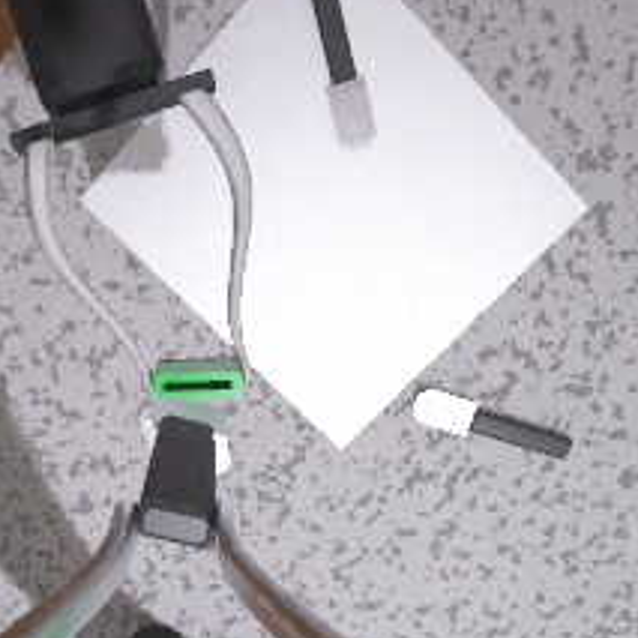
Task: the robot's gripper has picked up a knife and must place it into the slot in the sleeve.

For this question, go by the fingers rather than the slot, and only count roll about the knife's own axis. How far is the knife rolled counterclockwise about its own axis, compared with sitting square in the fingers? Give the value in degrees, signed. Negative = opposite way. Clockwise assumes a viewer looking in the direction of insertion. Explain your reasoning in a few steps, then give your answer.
Across its tip, its midline runs from (173, 397) to (206, 404)
Square in the fingers, that would run from (173, 401) to (206, 400)
So it's rolled about 16° clockwise
=> -16
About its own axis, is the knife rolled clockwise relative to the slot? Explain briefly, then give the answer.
Across its tip, its midline runs from (173, 397) to (206, 404)
Matched to the slot, that would run from (173, 401) to (206, 400)
So it's rolled about 16° clockwise
=> Yes
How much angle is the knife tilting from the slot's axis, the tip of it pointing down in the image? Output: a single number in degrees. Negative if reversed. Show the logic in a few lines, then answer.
Tip at (190, 401)
50 mm back along its center line: (186, 434)
If it were straight, that would be at (186, 434)
The difference has a component of 0.0 px up in the image
At about 2.97 px/mm, that's 0.0 / 2.97 = 0.0 mm
Its rear end leans asin(0.0 / 50) = 0° that way
=> 0
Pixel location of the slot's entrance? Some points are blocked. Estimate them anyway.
(197, 385)
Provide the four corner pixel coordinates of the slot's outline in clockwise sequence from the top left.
(163, 382), (231, 380), (231, 388), (163, 391)
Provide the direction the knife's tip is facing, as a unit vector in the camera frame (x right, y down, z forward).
[-0.03, -0.29, 0.96]
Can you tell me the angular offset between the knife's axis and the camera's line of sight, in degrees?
12°
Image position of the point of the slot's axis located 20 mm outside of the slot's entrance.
(196, 395)
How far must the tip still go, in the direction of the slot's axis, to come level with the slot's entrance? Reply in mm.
Can't tell exactly when looking along the axis: about 3 to 37 mm. A look from the side would settle it.
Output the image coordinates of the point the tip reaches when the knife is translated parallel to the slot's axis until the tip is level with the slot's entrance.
(191, 386)
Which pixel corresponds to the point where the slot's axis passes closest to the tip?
(196, 400)
